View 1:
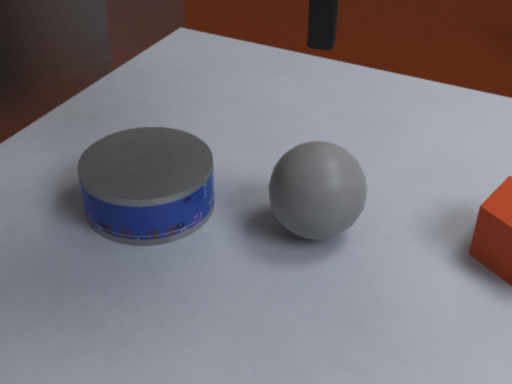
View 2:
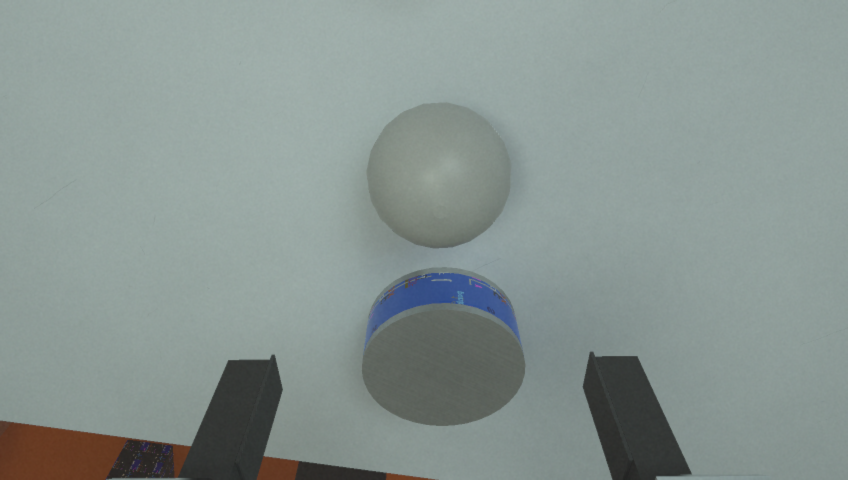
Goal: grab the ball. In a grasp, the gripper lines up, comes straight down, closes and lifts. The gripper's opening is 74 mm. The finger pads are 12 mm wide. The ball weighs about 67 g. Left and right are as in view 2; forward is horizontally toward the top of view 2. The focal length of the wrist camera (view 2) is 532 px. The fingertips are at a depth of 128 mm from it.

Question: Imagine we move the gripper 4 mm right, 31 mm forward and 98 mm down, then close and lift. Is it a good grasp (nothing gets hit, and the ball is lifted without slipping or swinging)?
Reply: No
